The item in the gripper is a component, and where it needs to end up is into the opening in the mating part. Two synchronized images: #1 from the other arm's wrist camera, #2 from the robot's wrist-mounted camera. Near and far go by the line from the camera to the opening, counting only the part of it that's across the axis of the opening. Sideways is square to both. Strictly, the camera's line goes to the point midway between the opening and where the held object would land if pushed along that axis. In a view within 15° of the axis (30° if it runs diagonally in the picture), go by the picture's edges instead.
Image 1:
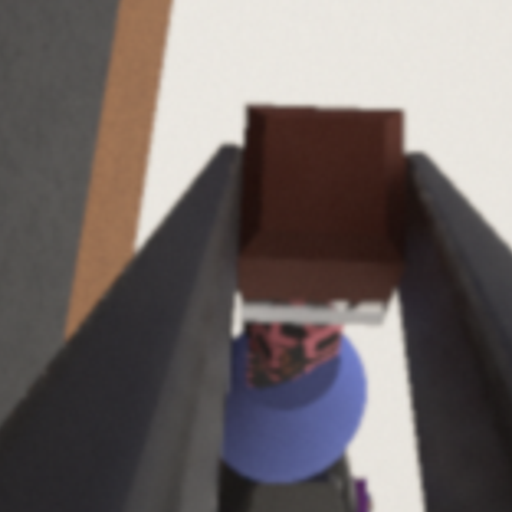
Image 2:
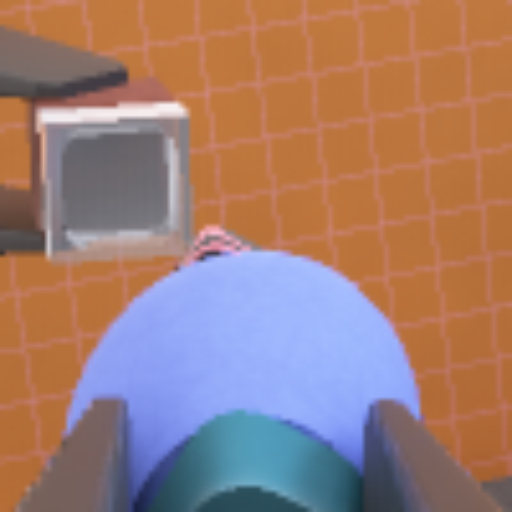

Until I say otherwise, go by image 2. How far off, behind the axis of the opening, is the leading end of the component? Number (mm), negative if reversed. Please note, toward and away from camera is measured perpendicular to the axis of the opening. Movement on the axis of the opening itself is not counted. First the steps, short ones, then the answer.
Image 2: tip at (231, 301), opening at (119, 189)
Image 1: tip at (293, 307), opening at (312, 254)
Let g be the gap along the axis, d the offset away from image 2's camera, and s the offset to the right in image 2
s ≈ 3.3 mm
In image 2 it looks 12.5 mm out along the axis: 0.25 g + 0.97 d - 0.03 s = 12.5
In image 1 it looks 7.3 mm out along the axis: 0.29 g - 0.35 d - 0.89 s = 7.3
Solving: g = 38.9 mm, d = 3.0 mm
=> +3.0

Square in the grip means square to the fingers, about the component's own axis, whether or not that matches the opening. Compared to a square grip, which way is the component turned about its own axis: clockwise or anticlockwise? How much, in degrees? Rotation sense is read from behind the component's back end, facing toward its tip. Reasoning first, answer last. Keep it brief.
Across its tip, its midline runs from (182, 274) to (279, 327)
Square in the fingers, that would run from (174, 300) to (287, 302)
So it's rolled about 29° clockwise
=> Clockwise, 29°

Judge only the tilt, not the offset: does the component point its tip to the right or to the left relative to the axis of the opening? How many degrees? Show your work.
Tip at (231, 301)
30 mm back along its center line: (238, 425)
If it were straight, that would be at (309, 421)
The difference has a component of 62.7 px to the left
At about 14.65 px/mm, that's 62.7 / 14.65 = 4.3 mm
Its back end leans asin(4.3 / 30) = 8° that way, so its tip points to the right
=> Right, 8°

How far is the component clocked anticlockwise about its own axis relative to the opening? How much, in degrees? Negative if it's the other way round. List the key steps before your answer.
Across its tip, its midline runs from (182, 274) to (279, 327)
Matched to the opening, that would run from (174, 303) to (287, 299)
So it's rolled about 31° clockwise
=> -31
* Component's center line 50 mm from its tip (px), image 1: (282, 432)
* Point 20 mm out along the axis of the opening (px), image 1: (305, 303)
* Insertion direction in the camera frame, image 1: [-0.02, -0.41, -0.91]
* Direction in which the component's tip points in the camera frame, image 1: [-0.01, -0.55, -0.83]
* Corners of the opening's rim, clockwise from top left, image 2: (59, 137), (174, 129), (178, 241), (65, 249)
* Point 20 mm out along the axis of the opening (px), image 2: (147, 238)
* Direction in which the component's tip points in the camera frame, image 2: [0.04, -0.28, 0.96]
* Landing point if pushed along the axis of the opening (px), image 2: (162, 196)
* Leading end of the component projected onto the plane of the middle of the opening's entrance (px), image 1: (303, 214)

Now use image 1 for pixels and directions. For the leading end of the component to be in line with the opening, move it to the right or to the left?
Right
